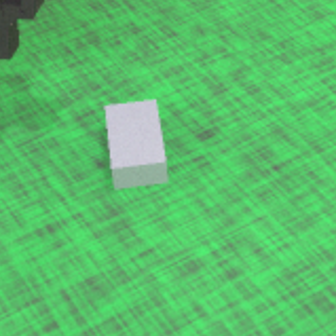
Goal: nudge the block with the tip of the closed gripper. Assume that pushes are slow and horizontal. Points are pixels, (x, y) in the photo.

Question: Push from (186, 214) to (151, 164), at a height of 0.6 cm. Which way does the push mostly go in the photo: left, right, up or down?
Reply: up

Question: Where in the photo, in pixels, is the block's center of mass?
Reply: (135, 143)

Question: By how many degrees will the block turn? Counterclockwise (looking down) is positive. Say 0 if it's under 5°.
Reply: 0
